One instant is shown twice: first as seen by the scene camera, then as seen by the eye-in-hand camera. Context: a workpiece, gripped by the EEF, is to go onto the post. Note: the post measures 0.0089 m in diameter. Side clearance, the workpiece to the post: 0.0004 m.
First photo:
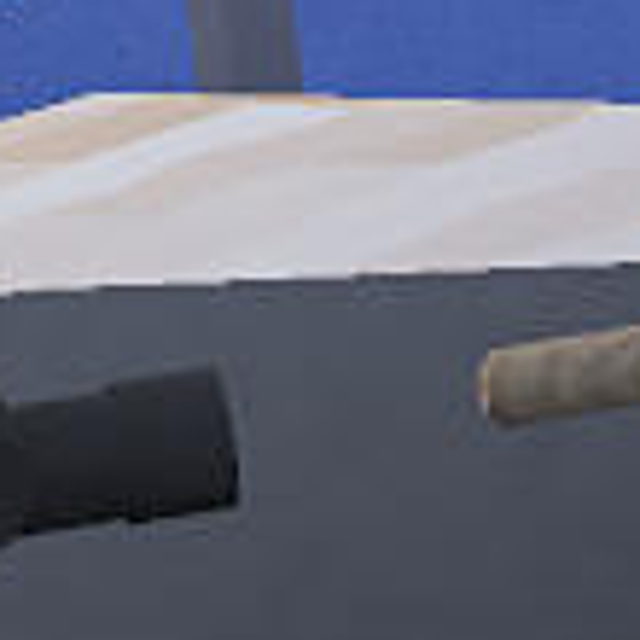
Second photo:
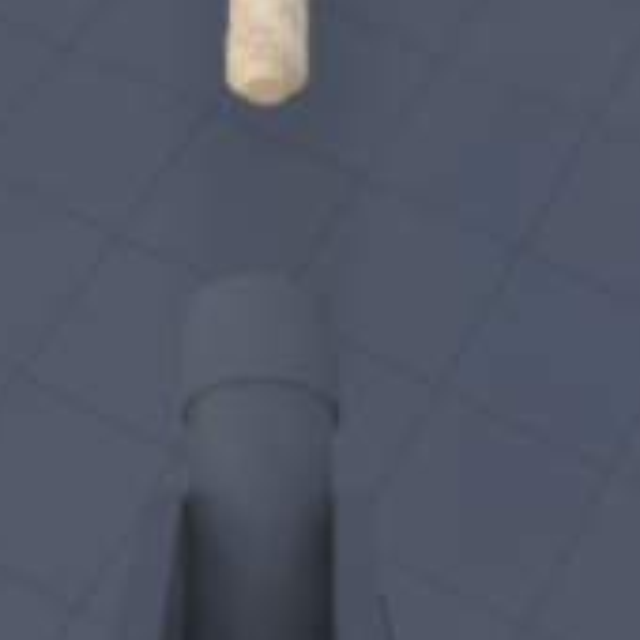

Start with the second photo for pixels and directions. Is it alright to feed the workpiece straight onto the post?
Yes. It's lined up and straight, so slide it straight on.
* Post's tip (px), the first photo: (483, 392)
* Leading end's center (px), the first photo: (226, 436)
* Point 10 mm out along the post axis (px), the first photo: (396, 407)
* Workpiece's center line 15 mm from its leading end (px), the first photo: (90, 459)
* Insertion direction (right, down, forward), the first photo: [0.96, -0.16, 0.21]
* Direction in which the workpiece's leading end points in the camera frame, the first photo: [0.96, -0.16, 0.21]
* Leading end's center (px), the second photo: (262, 312)
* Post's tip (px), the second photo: (266, 90)
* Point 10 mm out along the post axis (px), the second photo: (265, 162)
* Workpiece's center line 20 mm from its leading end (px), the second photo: (260, 487)
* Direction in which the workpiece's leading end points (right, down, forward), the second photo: [-0.01, -0.87, 0.49]
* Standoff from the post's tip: 29 mm
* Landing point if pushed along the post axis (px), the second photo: (266, 90)
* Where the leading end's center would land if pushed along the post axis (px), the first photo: (483, 392)
